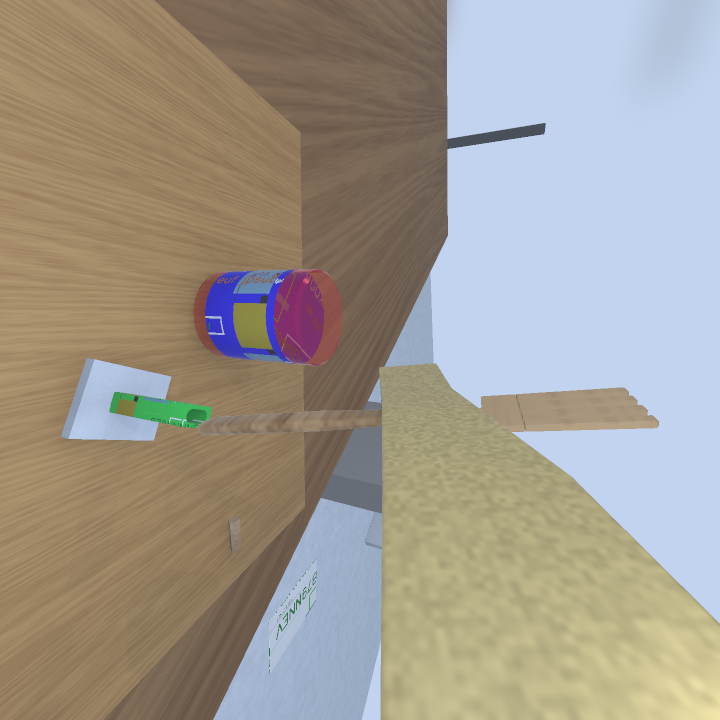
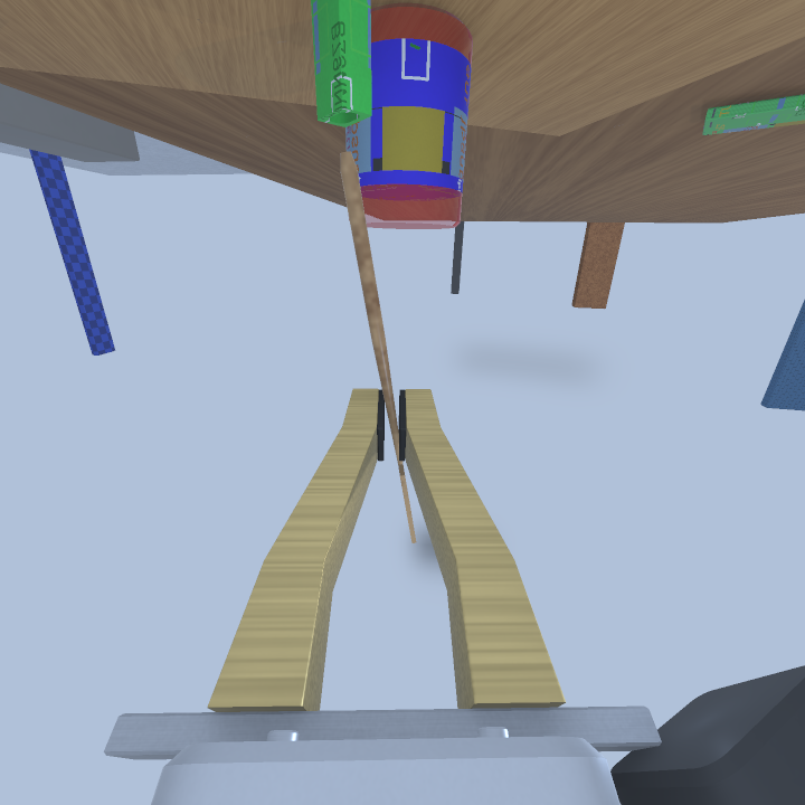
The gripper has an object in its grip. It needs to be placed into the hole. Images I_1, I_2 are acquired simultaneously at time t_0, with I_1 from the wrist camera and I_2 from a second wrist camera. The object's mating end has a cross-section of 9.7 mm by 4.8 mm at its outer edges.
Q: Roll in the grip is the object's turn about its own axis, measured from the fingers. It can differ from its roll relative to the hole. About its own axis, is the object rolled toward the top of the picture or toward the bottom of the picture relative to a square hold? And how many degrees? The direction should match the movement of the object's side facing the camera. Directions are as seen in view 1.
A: 4° up
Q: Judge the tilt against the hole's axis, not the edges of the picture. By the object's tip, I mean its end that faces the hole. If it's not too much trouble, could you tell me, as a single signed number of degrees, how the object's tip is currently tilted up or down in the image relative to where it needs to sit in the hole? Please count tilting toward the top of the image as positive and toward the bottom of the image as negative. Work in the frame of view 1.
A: -10°
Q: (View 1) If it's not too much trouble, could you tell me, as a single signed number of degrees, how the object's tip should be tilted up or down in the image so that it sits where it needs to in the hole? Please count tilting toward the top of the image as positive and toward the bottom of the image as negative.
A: +10°
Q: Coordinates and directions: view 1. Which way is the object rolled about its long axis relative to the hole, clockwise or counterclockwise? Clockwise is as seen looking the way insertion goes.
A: Counterclockwise
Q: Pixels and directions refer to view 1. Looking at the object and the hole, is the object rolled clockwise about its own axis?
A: No
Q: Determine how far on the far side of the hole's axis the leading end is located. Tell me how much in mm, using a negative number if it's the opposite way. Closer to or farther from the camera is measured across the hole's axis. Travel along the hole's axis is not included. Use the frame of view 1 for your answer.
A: -5.1
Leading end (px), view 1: [202, 426]
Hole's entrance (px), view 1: [197, 416]
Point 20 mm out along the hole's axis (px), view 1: [233, 423]
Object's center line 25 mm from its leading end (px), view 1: [252, 423]
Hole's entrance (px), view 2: [344, 118]
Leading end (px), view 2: [346, 153]
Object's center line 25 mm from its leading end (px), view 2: [362, 248]
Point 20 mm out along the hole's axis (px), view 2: [346, 197]
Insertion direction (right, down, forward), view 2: [0.02, -0.92, -0.38]
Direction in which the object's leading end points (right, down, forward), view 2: [-0.14, -0.88, -0.46]
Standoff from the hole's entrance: 9.7 mm
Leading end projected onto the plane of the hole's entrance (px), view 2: [344, 110]
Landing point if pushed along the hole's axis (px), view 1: [185, 422]
